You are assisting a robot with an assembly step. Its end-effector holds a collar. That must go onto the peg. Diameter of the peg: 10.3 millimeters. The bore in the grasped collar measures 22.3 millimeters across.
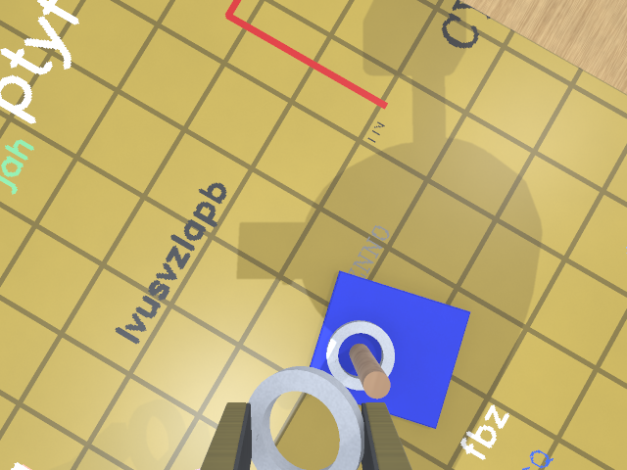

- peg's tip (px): [376, 385]

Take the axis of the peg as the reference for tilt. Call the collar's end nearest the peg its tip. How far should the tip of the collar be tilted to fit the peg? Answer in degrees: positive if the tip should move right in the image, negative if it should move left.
-21°

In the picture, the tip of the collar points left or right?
right
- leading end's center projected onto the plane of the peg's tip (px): [306, 379]
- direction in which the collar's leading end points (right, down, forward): [0.37, 0.05, 0.93]

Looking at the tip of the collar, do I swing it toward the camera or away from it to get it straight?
Toward

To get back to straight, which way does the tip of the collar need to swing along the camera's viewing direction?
Toward the camera
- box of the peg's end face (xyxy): [363, 371, 390, 398]

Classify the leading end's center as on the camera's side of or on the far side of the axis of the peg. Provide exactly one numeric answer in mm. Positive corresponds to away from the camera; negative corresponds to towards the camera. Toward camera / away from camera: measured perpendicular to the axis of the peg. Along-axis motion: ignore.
-9.1

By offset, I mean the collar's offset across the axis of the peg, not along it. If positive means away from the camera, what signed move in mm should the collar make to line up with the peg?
+9.1 mm
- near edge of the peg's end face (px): [373, 371]

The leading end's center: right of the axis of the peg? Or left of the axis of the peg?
left
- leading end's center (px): [306, 428]
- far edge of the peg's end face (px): [380, 398]
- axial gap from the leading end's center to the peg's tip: 47.8 mm
